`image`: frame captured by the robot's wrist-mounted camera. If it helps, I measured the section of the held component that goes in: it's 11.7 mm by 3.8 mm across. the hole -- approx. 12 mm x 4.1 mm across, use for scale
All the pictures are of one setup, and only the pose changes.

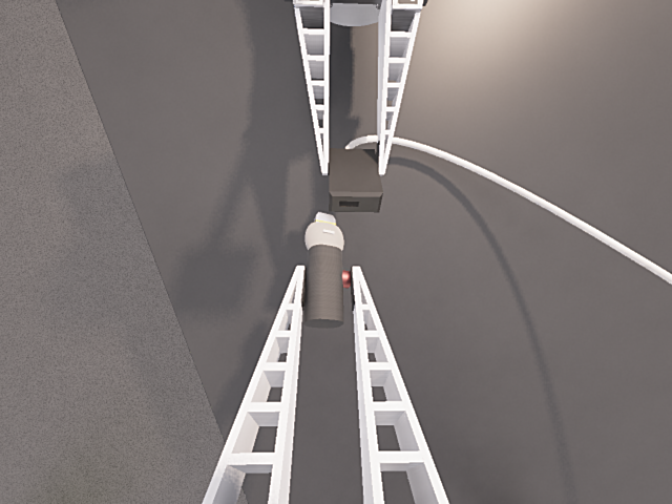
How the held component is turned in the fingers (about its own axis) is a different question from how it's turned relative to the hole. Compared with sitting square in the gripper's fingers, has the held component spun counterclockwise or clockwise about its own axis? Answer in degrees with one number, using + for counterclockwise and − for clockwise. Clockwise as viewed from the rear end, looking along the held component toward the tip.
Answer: -19

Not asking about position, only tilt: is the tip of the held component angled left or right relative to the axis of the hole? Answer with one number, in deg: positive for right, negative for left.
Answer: 0

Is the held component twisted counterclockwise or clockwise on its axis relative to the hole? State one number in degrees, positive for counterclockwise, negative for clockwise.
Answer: -19

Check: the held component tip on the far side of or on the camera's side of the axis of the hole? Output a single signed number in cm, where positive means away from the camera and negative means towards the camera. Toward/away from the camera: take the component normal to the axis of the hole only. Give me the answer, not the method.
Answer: 0.22

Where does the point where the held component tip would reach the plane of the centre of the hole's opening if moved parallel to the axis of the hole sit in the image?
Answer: (325, 207)

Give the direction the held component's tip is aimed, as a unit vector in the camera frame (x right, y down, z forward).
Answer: [-0.01, -0.88, 0.48]

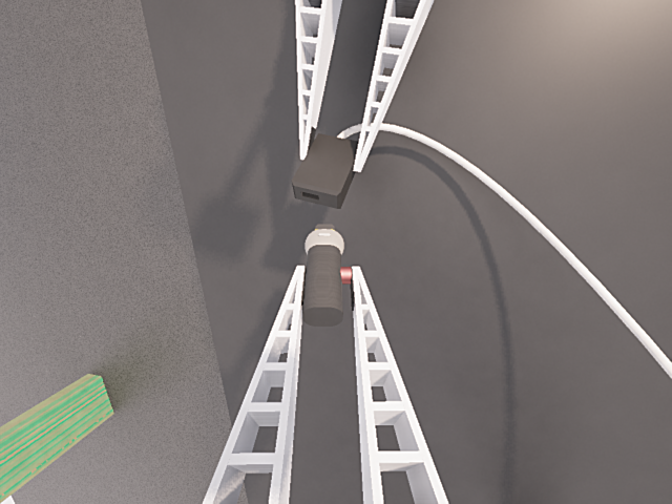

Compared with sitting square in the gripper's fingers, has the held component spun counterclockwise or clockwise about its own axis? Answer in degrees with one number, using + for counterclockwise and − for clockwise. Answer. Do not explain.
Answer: 0

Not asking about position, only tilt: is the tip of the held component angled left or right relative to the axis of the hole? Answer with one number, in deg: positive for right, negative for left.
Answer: -13

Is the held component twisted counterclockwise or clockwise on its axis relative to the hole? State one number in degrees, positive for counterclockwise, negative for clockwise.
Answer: 0

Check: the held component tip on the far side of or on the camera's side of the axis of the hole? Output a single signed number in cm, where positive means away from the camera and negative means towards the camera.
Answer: 0.29

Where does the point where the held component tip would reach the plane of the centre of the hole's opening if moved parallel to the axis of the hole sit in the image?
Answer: (331, 209)

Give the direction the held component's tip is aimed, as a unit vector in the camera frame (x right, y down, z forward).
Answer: [-0.01, -0.72, 0.70]

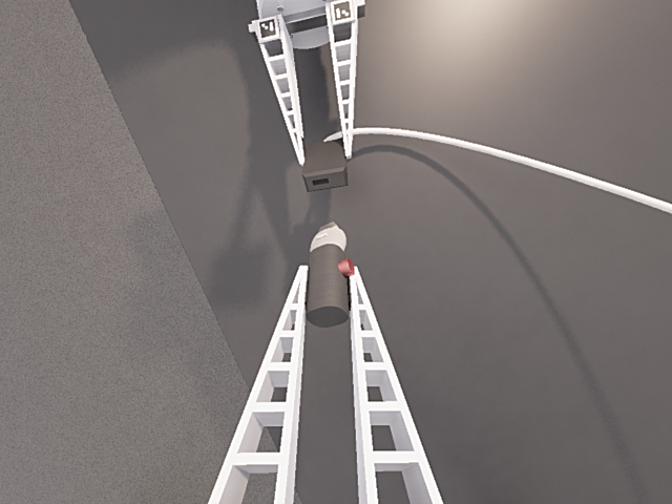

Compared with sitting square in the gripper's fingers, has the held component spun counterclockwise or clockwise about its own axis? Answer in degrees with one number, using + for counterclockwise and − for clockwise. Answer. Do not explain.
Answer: 30

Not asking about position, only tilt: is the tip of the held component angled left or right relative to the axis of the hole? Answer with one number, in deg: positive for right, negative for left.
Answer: 0

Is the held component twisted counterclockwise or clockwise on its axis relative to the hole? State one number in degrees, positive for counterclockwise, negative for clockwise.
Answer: 19

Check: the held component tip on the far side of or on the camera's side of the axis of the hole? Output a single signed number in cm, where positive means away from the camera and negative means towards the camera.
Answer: 0.20

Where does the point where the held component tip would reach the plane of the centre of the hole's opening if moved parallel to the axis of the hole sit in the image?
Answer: (328, 184)

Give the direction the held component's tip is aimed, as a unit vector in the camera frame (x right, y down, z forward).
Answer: [-0.01, -0.72, 0.70]

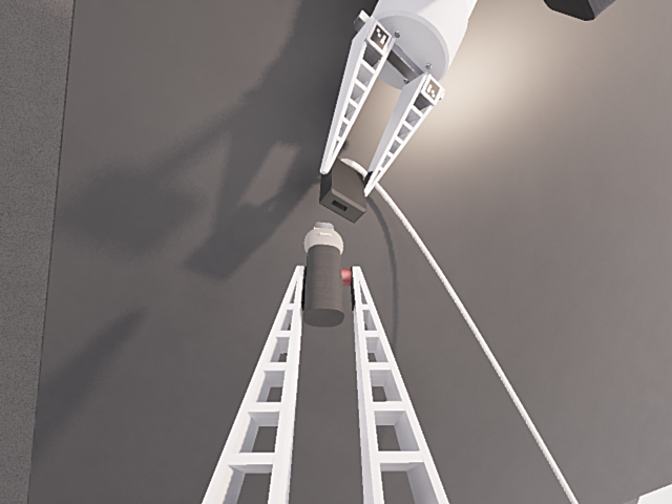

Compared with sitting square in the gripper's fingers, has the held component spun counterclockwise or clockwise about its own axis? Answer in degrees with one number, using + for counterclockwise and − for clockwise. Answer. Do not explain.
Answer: -8

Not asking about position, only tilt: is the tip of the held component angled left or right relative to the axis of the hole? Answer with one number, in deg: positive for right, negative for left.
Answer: -2

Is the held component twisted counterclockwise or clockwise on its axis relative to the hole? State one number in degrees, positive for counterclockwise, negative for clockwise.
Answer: 26

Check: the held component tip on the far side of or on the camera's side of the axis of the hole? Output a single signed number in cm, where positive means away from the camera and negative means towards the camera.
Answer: -0.64

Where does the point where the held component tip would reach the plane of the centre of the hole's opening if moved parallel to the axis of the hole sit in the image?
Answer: (325, 197)

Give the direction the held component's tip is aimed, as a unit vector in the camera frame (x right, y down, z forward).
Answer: [-0.03, -0.74, 0.67]

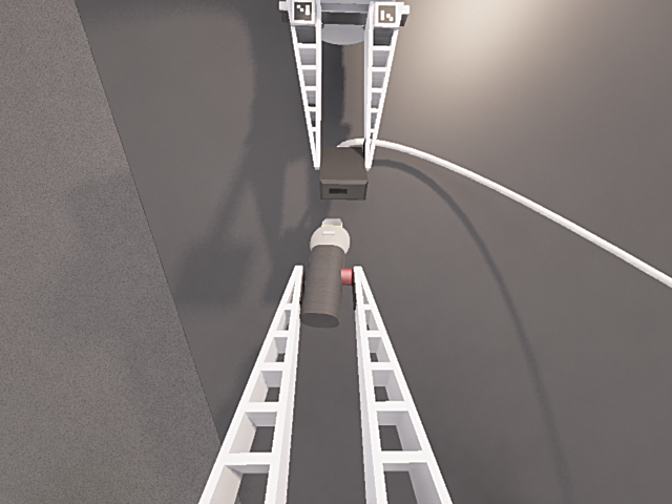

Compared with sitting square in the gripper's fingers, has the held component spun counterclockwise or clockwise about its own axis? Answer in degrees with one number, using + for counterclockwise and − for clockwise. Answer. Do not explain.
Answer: 7

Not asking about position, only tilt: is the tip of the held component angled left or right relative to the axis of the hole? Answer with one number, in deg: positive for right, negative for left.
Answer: 6

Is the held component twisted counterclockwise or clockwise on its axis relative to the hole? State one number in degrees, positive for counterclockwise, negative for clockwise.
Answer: 6

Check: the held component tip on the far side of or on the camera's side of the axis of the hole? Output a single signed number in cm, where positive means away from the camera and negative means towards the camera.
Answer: 0.25

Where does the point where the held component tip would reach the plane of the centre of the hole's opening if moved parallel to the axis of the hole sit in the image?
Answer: (332, 194)

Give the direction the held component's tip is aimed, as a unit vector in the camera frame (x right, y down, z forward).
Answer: [0.09, -0.80, 0.60]

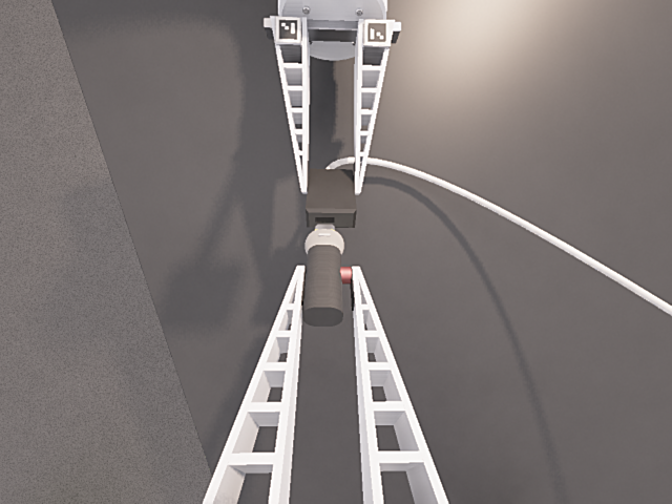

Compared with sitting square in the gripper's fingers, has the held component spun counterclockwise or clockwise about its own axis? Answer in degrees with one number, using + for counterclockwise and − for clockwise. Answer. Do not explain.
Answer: 0

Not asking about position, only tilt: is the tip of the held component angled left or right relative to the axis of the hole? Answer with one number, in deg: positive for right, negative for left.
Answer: 0

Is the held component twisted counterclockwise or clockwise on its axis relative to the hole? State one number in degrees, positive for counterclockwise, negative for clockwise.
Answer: 0

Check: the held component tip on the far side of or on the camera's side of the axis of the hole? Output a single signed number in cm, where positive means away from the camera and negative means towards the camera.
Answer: 0.00

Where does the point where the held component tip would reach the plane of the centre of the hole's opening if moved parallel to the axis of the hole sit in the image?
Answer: (325, 220)

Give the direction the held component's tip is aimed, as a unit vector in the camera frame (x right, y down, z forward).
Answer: [-0.01, -0.72, 0.70]

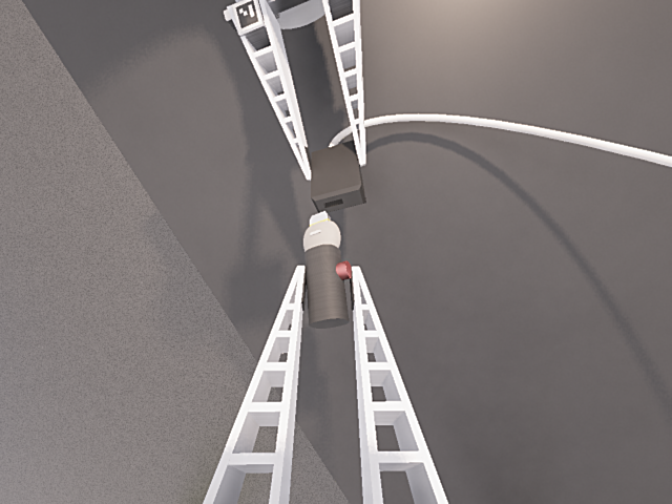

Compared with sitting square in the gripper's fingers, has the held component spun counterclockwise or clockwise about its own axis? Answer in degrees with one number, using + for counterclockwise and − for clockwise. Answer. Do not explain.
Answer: 27

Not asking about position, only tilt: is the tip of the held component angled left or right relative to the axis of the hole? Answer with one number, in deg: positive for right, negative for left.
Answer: -3

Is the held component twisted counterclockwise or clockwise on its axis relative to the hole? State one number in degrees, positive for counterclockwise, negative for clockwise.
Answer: 10

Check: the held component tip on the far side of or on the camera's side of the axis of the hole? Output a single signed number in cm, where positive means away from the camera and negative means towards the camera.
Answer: -0.18

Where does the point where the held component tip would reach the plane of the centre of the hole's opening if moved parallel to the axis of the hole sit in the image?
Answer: (319, 201)

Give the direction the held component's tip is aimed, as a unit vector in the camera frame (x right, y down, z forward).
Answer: [-0.10, -0.88, 0.47]

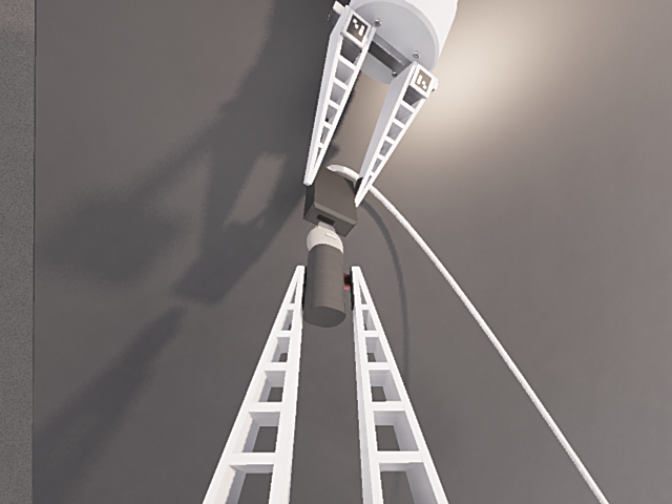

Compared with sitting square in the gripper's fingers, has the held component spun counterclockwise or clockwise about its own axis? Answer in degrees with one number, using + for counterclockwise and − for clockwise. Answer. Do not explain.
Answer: -29

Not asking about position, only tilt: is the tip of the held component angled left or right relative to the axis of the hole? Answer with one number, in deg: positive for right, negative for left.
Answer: 0

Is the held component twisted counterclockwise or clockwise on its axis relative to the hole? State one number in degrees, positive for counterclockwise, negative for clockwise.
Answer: 0

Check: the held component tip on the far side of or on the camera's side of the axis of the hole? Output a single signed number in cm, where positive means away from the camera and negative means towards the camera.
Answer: -0.01

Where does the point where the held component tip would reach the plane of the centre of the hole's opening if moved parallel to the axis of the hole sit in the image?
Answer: (325, 219)

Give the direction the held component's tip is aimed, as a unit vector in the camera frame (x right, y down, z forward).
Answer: [-0.02, -0.72, 0.69]
